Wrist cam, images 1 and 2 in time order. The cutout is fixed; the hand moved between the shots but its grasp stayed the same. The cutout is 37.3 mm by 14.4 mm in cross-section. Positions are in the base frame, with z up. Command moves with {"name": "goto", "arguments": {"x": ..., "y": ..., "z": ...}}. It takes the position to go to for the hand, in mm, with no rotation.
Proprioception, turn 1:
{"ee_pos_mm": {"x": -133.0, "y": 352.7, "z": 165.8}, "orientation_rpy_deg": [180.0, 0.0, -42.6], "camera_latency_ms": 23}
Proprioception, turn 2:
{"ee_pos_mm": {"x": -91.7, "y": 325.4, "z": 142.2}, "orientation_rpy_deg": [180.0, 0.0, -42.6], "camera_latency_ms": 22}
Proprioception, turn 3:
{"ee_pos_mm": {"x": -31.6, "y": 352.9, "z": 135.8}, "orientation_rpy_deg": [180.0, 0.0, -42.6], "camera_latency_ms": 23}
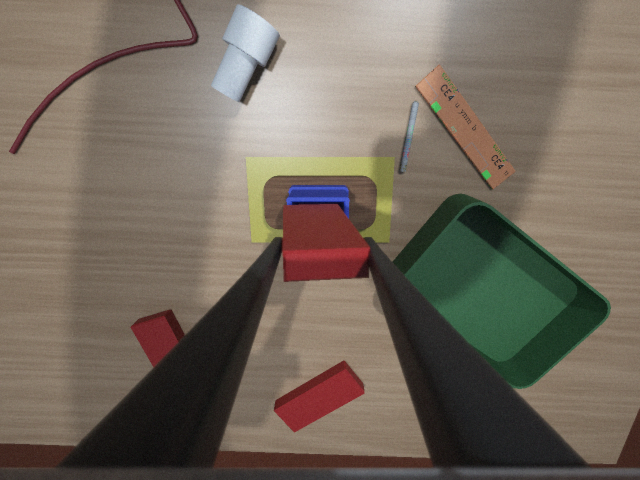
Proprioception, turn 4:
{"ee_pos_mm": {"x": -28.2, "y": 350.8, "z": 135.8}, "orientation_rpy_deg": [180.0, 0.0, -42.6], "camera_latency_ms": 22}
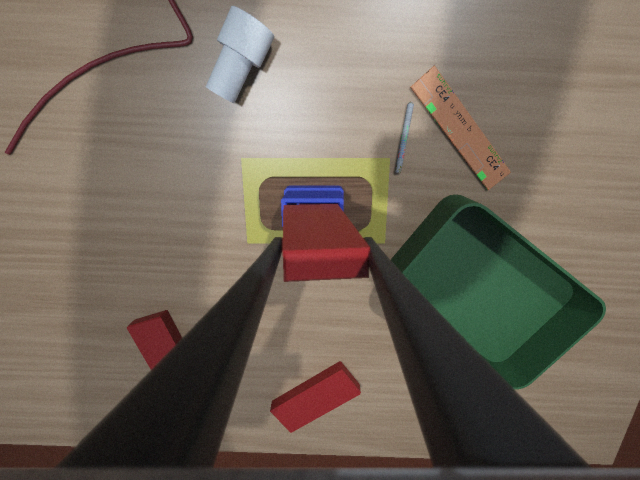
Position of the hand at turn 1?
{"x": -133.0, "y": 352.7, "z": 165.8}
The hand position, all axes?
{"x": -28.2, "y": 350.8, "z": 135.8}
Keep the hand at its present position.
{"name": "goto", "arguments": {"x": -28.2, "y": 350.8, "z": 135.8}}
